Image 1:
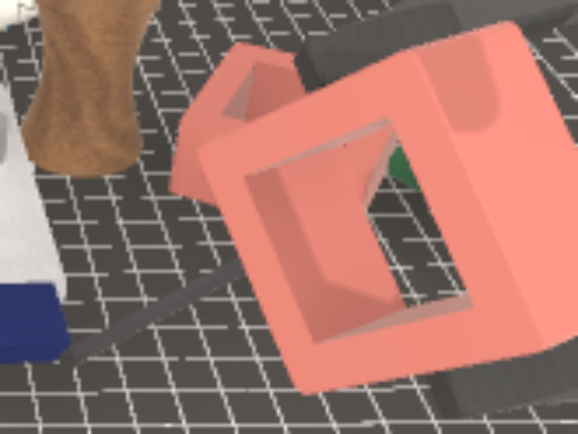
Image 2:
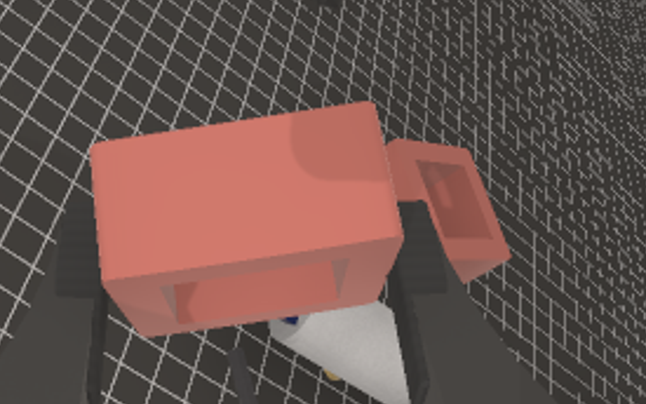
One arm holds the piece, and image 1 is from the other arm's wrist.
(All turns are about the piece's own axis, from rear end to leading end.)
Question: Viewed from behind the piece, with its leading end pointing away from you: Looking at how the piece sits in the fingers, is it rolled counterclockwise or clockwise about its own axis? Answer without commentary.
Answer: Counterclockwise
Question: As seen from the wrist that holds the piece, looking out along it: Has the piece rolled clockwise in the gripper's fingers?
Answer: No
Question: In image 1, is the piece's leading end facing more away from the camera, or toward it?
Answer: Toward
